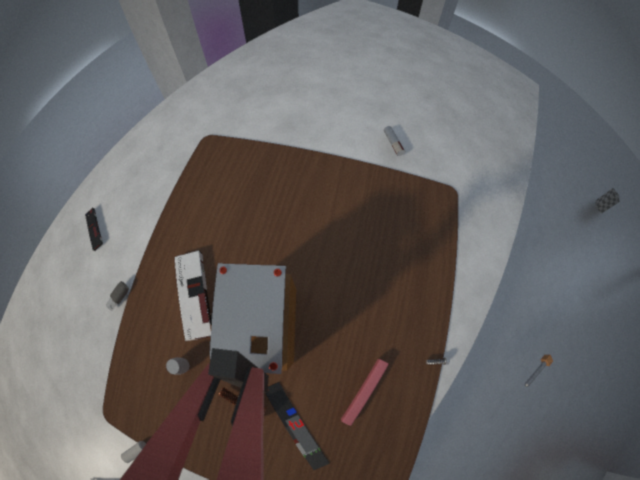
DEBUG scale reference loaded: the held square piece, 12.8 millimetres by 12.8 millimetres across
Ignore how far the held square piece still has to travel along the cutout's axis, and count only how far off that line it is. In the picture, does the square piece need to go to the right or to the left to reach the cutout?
It needs to go to the left.

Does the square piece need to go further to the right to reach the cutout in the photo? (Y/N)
N

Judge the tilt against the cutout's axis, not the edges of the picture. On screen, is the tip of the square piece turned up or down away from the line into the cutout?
down

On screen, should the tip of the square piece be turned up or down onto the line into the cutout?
up

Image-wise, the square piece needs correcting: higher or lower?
Higher
